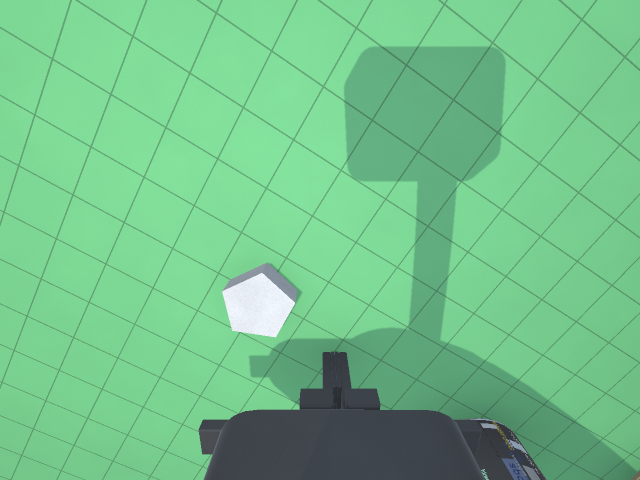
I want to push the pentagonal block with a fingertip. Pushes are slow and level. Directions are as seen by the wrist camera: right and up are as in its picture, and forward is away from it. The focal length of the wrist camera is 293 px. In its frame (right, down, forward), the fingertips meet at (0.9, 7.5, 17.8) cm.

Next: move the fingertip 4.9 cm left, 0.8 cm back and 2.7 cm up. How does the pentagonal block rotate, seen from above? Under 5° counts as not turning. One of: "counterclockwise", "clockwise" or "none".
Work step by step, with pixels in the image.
The push goes from (334, 363) to (251, 322).
In the image, it goes mostly left.
The center of mass is at (260, 300).
The push's line passes below the center of mass.
Pushing left, below the center of mass, turns it clockwise.
Answer: clockwise

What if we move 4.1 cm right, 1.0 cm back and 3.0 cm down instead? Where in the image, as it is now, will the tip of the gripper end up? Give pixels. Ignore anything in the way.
(405, 423)

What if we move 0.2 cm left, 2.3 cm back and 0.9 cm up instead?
(332, 364)
